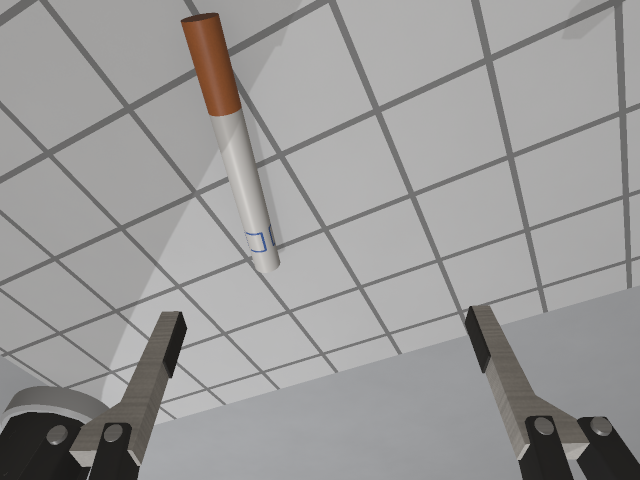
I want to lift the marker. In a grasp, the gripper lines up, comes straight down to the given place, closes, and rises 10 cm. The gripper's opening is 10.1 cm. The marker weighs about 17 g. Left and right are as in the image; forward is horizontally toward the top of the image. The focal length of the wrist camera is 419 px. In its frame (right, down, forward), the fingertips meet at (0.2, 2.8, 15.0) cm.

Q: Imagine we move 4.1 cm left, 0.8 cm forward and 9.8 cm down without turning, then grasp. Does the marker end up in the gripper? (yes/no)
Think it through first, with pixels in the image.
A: Open fingertips: (150, 168) and (340, 163)
Their height above the table: 0.6 cm
Way in: clear.
The fingers overlap it by 1.0 cm from their tips.
Width at the pads: 1.6 cm
Once gripped, the pads press on it about 5° from head-on.
Weight: about 17 g
Center of mass: (240, 164), 0.2 cm horizontally from the middle of where it's gripped
The pads can hold that.
Answer: yes
